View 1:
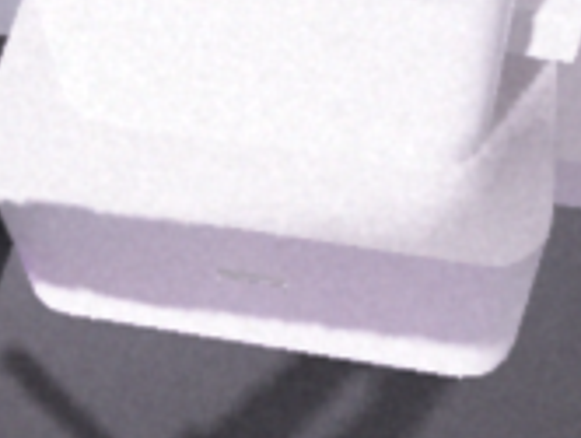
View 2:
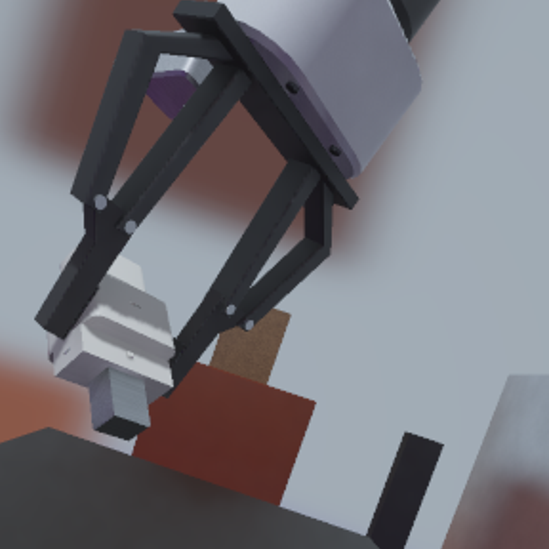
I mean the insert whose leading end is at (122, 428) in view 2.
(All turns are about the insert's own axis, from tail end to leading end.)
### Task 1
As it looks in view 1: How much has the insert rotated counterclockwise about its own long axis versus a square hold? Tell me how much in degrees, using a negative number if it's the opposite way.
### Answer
-9
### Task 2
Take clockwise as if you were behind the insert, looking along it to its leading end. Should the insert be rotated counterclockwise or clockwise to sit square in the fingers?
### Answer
Counterclockwise
